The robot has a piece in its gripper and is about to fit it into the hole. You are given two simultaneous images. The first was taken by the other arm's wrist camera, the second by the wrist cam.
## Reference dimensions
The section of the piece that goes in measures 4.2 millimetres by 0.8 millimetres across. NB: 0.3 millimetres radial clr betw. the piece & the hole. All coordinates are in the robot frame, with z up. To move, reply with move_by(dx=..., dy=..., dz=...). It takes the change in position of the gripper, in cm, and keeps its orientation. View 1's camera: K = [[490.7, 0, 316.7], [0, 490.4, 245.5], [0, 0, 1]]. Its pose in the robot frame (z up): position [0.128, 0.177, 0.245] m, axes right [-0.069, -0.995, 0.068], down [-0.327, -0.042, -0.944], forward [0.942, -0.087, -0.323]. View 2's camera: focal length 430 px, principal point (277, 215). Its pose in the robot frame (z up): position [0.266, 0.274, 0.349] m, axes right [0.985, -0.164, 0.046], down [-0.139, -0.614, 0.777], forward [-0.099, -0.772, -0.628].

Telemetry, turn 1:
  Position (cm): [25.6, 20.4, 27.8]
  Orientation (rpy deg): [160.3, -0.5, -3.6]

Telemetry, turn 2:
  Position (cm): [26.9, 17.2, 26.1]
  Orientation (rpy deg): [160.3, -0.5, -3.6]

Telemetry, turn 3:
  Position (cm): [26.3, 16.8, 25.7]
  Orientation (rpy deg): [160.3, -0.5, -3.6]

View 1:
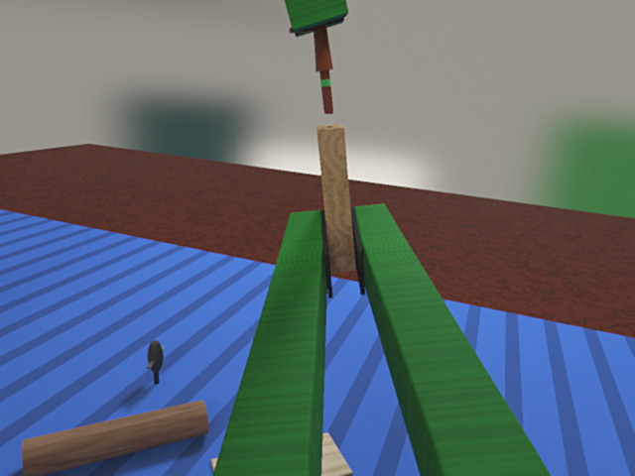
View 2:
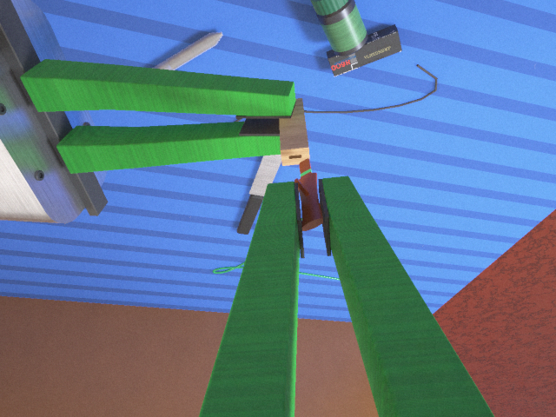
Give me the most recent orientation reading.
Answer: [160.3, -0.5, -3.6]

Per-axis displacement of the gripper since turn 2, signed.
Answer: [-0.6, -0.4, -0.4]

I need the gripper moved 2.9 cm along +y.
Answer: move_by(dx=0.0, dy=2.9, dz=0.0)
